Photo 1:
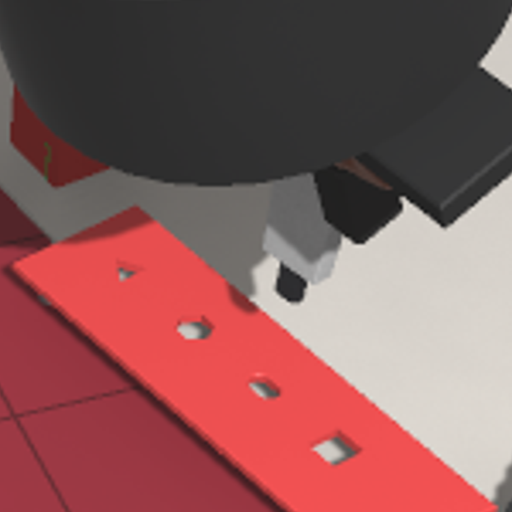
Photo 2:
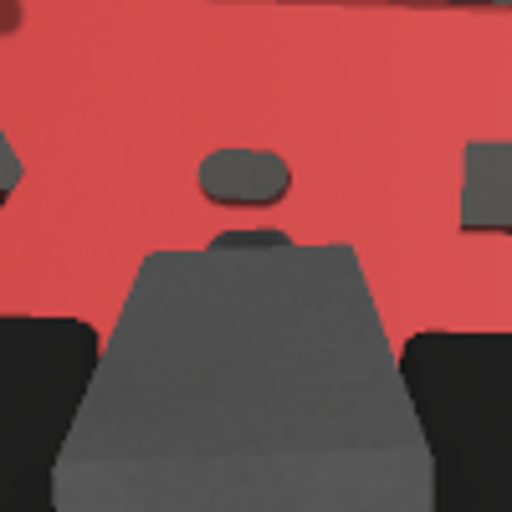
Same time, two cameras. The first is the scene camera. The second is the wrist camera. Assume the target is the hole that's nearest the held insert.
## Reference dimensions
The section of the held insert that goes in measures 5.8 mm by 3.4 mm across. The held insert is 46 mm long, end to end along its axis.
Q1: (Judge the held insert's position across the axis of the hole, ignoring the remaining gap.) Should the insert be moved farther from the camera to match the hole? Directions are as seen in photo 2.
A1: Yes
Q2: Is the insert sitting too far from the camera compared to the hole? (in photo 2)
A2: No
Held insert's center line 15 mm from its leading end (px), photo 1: (305, 225)
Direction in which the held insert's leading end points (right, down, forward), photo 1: [-0.06, 0.67, 0.74]
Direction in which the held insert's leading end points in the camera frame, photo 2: [-0.02, -0.23, 0.97]
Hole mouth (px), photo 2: (242, 178)
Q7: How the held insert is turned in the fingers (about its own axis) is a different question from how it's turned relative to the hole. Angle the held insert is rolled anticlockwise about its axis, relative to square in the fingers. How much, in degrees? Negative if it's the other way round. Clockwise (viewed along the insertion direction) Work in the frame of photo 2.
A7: +5
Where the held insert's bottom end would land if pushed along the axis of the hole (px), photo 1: (274, 385)
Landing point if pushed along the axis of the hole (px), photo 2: (255, 156)
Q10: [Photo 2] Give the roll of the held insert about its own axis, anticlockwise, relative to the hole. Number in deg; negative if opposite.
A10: +5
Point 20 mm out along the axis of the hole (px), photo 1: (277, 301)
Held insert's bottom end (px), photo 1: (288, 294)
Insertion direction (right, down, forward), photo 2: [-0.01, -0.31, 0.95]
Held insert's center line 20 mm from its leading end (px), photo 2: (248, 347)
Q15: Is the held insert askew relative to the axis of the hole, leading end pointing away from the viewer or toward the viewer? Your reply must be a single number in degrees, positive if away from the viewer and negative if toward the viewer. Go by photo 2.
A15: +5
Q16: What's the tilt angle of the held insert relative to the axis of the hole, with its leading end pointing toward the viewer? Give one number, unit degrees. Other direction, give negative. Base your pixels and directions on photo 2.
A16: -5
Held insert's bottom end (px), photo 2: (251, 254)
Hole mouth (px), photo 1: (264, 386)
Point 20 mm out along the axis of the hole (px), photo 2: (236, 272)
